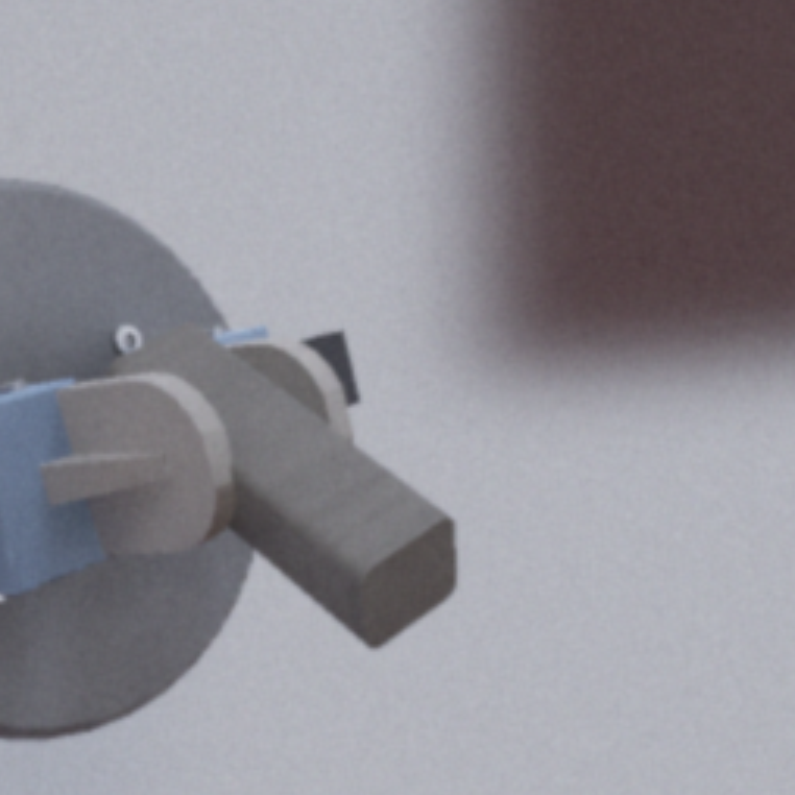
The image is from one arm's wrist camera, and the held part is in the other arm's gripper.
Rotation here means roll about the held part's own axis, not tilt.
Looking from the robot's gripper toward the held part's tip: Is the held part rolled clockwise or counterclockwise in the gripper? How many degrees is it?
Clockwise, 19°
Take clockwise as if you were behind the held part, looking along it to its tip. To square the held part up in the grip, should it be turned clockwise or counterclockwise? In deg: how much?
Counterclockwise, 19°
